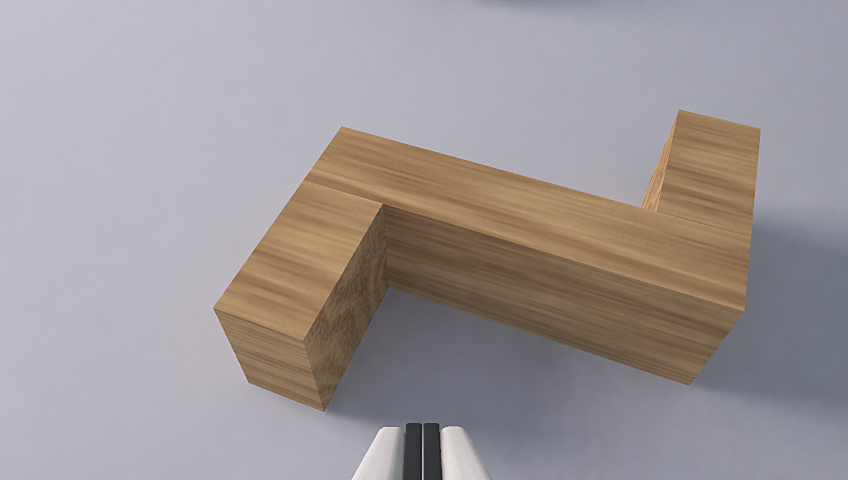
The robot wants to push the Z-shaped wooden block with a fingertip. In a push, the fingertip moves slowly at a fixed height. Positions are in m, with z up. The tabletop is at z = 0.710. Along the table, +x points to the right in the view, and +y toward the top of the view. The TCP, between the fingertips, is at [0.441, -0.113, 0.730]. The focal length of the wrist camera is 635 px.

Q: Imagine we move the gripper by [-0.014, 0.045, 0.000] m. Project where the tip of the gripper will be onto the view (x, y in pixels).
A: [351, 234]

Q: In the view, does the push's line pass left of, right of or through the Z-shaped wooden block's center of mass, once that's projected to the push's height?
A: Left of it

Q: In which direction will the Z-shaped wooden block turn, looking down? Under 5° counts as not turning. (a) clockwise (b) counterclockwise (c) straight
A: a

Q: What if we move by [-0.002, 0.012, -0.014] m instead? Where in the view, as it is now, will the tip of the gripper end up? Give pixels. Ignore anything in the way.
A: [409, 423]

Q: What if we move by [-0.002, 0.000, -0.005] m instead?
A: [411, 472]

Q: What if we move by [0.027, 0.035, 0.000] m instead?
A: [563, 277]

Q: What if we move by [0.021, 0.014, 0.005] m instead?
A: [551, 367]
